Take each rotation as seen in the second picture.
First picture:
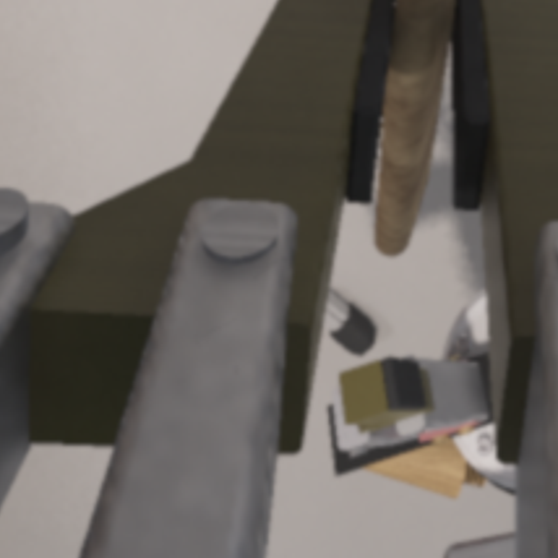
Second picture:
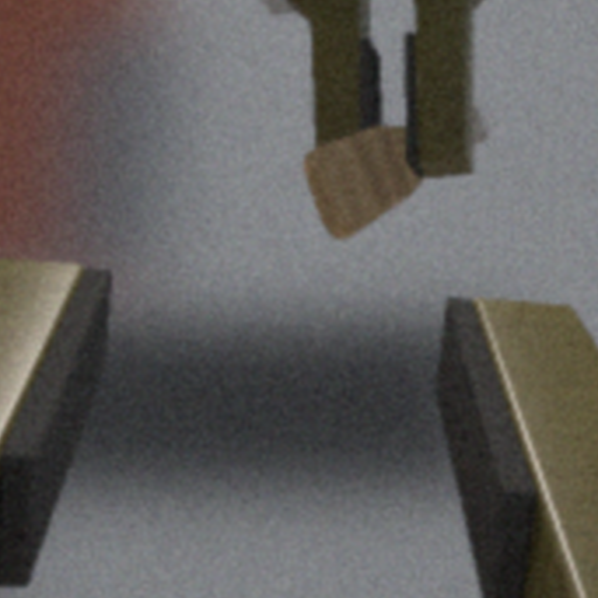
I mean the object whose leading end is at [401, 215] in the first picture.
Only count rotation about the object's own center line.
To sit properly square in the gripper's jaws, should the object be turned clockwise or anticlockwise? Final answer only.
clockwise
